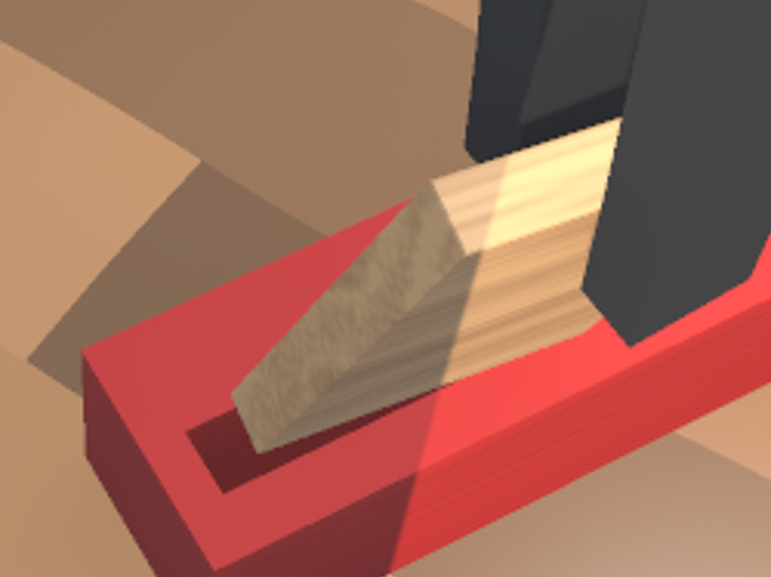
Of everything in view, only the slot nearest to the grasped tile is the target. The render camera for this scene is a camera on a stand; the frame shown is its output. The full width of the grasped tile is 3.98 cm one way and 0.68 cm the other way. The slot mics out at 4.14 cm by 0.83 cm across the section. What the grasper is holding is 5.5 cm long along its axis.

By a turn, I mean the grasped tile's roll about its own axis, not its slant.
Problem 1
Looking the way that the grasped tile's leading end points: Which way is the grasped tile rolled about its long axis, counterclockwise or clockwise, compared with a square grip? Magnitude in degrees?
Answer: Clockwise, 5°

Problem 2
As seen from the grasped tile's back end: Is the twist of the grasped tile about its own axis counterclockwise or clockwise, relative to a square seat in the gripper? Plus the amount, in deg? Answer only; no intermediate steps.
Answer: Clockwise, 5°

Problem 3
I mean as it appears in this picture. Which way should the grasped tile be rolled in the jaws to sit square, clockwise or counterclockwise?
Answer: Counterclockwise
